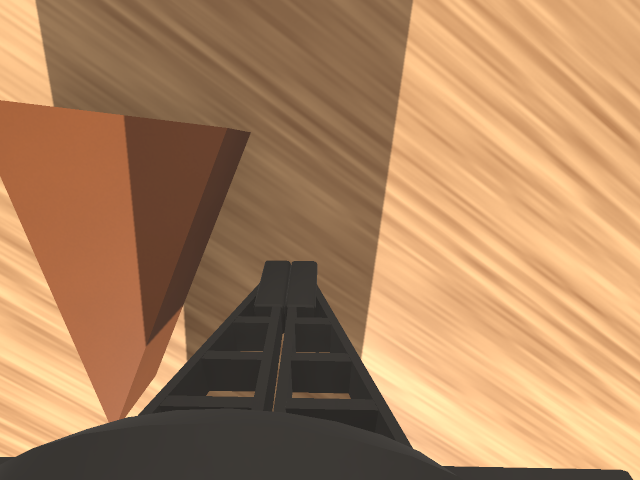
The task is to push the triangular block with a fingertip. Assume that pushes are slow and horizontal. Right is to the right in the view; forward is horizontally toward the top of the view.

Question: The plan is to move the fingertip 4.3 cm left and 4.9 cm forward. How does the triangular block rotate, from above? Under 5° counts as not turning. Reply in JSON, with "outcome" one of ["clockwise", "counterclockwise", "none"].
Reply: {"outcome": "counterclockwise"}

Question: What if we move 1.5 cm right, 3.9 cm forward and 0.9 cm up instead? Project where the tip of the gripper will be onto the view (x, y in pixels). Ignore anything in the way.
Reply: [338, 158]

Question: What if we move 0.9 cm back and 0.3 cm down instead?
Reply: [293, 295]

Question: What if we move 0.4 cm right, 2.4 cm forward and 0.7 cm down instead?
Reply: [302, 201]
